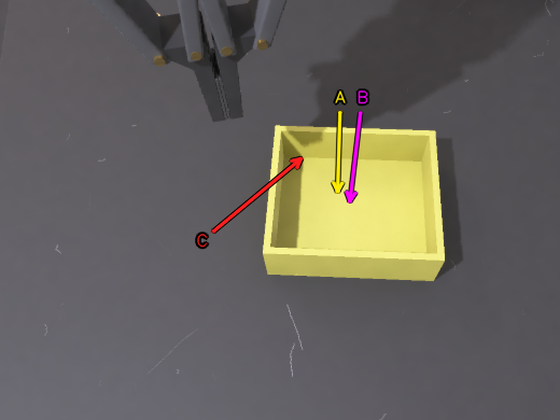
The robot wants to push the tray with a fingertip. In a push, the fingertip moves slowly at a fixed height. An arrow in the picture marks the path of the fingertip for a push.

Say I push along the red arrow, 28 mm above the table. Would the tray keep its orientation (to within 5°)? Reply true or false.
false
